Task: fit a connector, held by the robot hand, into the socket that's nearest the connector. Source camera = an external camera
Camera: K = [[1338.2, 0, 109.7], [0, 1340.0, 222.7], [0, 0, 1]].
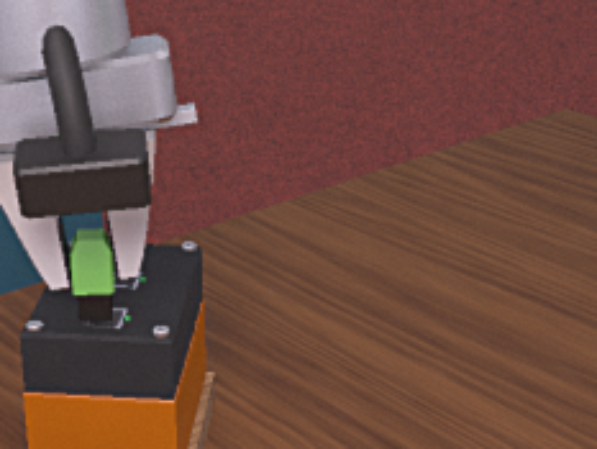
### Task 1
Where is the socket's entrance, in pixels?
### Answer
(103, 318)
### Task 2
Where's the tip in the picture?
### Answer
(96, 314)
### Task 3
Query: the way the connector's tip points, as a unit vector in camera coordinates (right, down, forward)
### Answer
[0.06, 0.91, 0.40]
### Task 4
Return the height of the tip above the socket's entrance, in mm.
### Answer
1.5 mm
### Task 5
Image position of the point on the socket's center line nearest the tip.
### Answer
(103, 315)
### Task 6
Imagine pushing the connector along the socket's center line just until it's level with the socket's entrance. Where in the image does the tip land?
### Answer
(96, 317)
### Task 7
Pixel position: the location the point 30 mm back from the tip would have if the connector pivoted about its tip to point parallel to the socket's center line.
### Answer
(92, 253)
